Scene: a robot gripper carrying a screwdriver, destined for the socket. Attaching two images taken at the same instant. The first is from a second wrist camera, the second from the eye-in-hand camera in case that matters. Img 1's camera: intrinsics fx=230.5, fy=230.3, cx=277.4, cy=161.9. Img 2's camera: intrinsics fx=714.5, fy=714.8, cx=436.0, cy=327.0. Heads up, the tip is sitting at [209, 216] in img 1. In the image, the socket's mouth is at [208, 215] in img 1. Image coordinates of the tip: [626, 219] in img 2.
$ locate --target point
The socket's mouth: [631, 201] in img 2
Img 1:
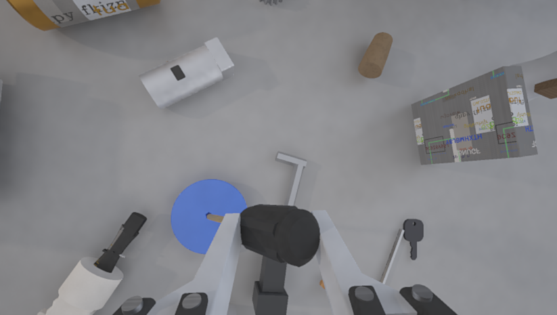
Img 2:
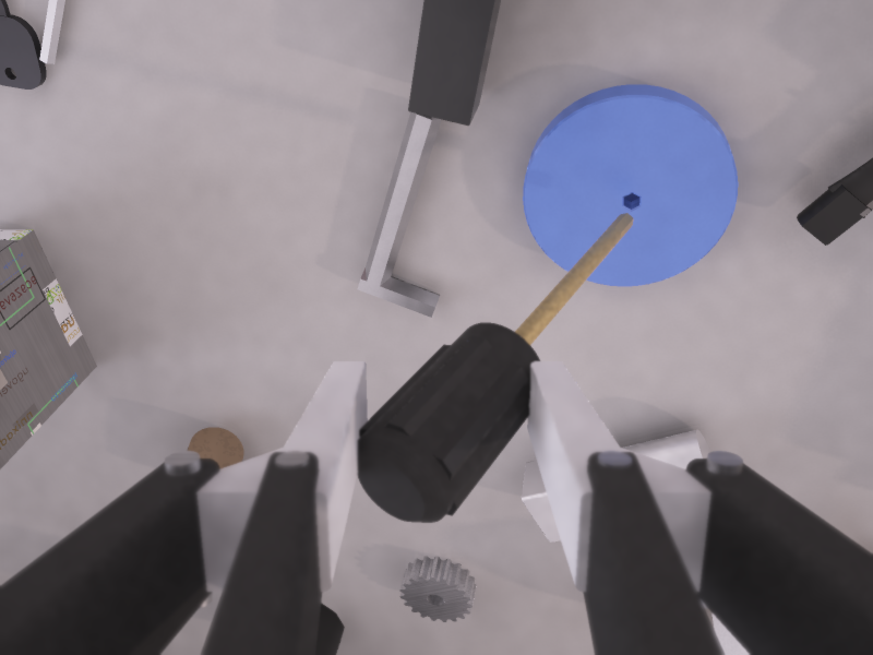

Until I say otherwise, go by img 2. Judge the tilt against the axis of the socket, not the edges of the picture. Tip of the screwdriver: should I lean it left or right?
Left.
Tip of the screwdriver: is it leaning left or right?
Right.
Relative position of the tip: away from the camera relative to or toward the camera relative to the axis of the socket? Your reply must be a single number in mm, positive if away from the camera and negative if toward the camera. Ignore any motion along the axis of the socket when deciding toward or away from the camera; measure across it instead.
+0.3
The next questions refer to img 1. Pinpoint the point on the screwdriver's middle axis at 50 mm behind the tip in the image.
[235, 222]
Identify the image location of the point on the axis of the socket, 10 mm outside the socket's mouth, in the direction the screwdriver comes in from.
[207, 217]
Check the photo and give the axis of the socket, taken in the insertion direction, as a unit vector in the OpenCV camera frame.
[-0.22, 0.08, 0.97]
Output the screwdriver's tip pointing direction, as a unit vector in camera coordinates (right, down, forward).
[-0.56, 0.12, 0.82]
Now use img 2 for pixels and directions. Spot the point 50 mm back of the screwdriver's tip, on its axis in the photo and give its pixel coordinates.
[548, 309]
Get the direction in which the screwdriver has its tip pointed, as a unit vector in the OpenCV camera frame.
[0.55, -0.53, 0.65]
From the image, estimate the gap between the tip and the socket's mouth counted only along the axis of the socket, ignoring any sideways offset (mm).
10.7 mm
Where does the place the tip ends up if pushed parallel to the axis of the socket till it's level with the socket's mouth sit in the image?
[626, 203]
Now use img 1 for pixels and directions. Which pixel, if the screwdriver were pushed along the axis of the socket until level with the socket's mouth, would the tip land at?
[210, 214]
